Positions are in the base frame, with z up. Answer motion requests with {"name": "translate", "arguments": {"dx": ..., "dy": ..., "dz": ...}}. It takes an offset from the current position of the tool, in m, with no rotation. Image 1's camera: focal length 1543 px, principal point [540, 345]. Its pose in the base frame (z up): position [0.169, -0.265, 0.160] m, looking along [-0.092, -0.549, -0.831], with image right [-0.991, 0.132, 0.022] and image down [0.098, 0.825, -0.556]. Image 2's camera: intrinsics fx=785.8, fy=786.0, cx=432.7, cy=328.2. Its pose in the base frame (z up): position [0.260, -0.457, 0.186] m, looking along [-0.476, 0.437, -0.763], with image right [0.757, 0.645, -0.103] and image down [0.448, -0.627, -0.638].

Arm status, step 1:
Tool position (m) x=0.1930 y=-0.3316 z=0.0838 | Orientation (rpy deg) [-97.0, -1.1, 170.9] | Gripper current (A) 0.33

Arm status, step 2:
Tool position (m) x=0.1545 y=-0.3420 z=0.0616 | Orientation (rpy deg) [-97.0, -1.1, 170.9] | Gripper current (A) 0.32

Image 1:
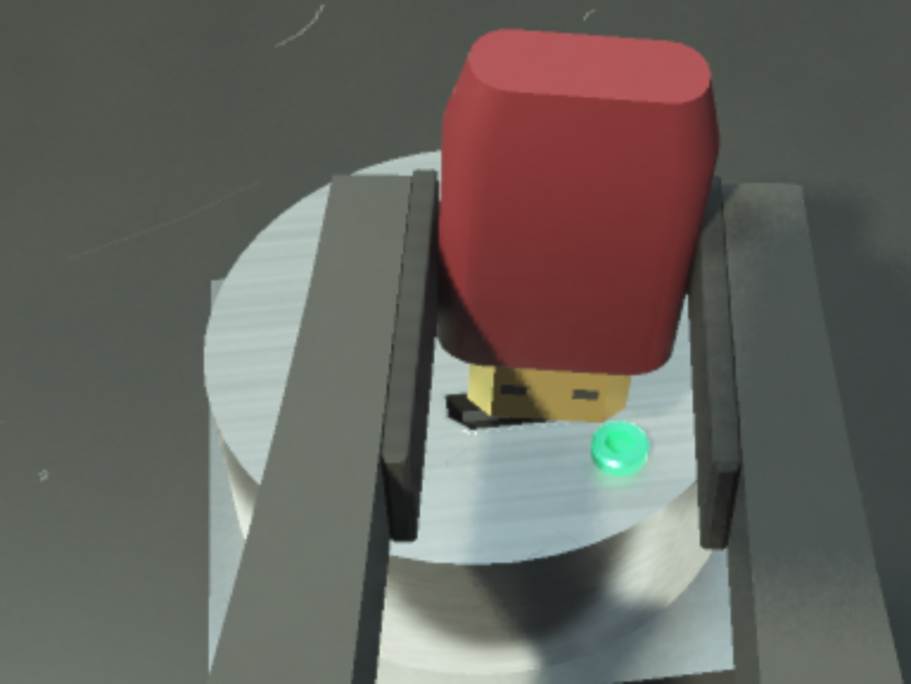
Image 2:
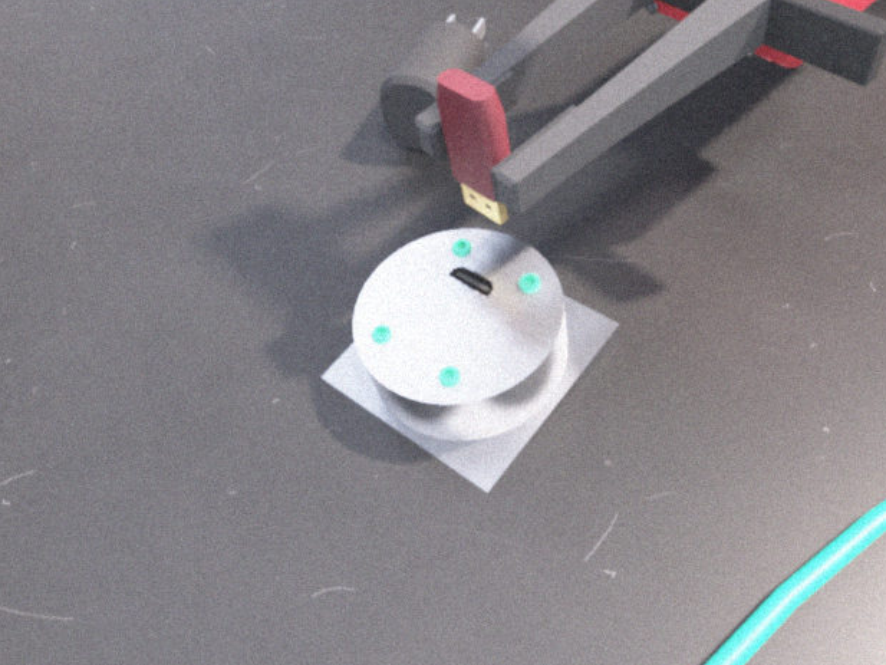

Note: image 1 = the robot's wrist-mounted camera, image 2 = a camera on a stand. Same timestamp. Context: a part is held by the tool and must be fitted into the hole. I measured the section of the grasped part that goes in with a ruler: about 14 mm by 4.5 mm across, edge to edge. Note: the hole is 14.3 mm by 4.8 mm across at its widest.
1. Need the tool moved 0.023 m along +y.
{"name": "translate", "arguments": {"dx": 0.0000, "dy": 0.0230, "dz": 0.0000}}
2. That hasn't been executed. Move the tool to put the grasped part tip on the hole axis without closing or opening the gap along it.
{"name": "translate", "arguments": {"dx": 0.0012, "dy": -0.0125, "dz": -0.0016}}
